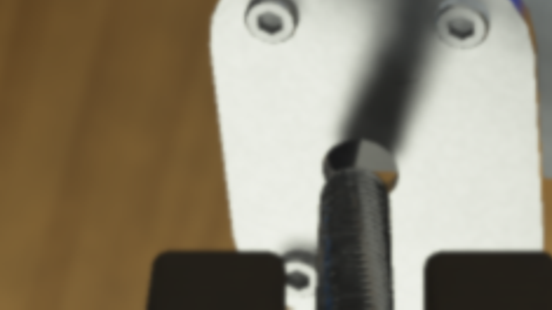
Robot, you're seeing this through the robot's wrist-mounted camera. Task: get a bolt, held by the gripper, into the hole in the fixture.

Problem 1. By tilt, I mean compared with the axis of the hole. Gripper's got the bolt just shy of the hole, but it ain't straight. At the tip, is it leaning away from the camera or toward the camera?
Away
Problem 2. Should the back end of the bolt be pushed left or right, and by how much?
Left, 6°
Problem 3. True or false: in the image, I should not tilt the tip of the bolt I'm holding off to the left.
True
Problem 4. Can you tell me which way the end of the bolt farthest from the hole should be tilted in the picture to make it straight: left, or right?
Left
